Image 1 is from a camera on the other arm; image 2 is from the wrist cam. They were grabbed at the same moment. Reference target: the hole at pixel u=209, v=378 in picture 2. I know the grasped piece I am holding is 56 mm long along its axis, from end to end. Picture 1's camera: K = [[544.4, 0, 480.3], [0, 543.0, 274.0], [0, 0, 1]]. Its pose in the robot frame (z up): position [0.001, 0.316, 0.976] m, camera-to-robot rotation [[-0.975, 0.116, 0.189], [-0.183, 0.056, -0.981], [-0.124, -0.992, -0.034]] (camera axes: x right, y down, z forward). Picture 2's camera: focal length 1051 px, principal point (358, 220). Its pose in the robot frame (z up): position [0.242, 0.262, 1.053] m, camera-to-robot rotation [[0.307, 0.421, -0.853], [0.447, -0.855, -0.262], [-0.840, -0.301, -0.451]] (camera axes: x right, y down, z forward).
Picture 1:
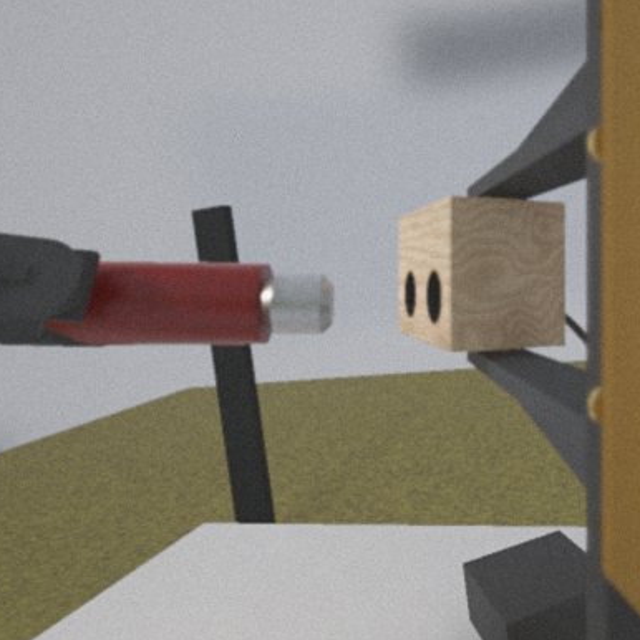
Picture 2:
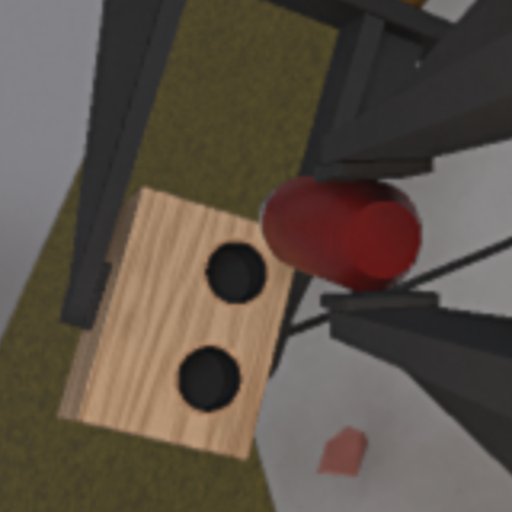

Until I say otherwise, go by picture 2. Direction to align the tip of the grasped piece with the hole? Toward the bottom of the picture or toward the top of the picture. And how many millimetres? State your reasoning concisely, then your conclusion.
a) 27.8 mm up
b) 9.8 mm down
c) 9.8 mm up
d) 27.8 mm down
Tip at (289, 218), hole at (209, 378)
Gap along the axis ≈ 26.7 mm
Pushed straight in, it lands at (250, 236)
Its miss has a component of 126.6 px toward the top of the picture
Scale that way ≈ 4.56 px/mm
Offset = 126.6 / 4.56 = 27.8 mm
Answer: d

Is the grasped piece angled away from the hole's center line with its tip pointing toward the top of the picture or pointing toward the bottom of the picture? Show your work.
Tip at (289, 218)
50 mm back along its center line: (372, 236)
If it were straight, that would be at (394, 170)
The difference has a component of 58.6 px toward the bottom of the picture
At about 6.39 px/mm, that's 58.6 / 6.39 = 9.2 mm
Its rear end leans asin(9.2 / 50) = 11° that way, so its tip points toward the top of the picture
Answer: up

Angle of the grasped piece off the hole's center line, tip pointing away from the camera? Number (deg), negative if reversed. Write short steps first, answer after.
If it were straight, the grasped piece would be seen about 21° from end-on
It's seen about 15° from end-on
Its rear end leans 21 - 15 = 6° nearer to the camera, so its tip points further from the camera
Answer: 6

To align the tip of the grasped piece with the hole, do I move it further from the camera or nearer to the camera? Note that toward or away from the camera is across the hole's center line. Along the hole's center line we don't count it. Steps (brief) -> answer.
Picture 2: tip at (289, 218), hole at (209, 378)
Picture 1: tip at (332, 303), hole at (410, 294)
Let g be the gap along the axis, d the offset away from picture 2's camera, and s the offset downward in picture 2
s ≈ -27.8 mm
In picture 2 it looks 16.7 mm out along the axis: 0.26 g + 0.94 d + 0.23 s = 16.7
In picture 1 it looks 17.6 mm out along the axis: 0.97 g - 0.12 d + 0.22 s = 17.6
Solving: g = 26.6 mm, d = 17.2 mm
Answer: nearer

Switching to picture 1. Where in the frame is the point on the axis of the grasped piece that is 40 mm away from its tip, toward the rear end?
(139, 303)

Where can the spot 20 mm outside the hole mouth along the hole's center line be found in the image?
(342, 295)

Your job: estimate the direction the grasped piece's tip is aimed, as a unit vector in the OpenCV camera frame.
[0.99, 0.01, 0.16]

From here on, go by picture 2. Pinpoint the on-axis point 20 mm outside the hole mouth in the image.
(235, 377)

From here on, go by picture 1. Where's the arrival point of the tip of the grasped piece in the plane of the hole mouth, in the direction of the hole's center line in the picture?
(444, 301)

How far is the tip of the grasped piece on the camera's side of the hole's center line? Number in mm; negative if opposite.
32.5

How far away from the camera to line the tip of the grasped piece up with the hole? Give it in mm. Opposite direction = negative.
32.5
